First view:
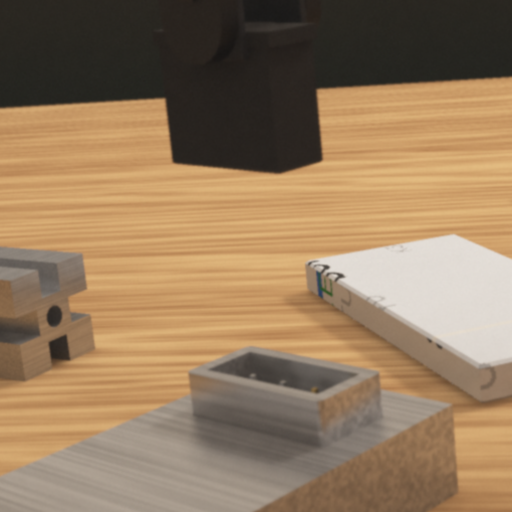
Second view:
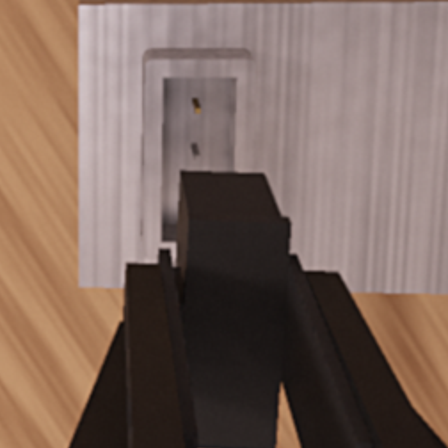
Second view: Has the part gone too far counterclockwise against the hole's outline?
No
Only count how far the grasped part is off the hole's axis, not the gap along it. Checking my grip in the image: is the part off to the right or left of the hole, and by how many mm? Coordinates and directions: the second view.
Left, 0.8 mm
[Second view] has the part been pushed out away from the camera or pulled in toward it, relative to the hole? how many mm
pushed out away from the camera, 2.8 mm
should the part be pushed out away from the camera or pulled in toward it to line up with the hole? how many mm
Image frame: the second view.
pulled in toward the camera, 2.8 mm
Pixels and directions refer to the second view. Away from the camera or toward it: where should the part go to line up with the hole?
Toward it
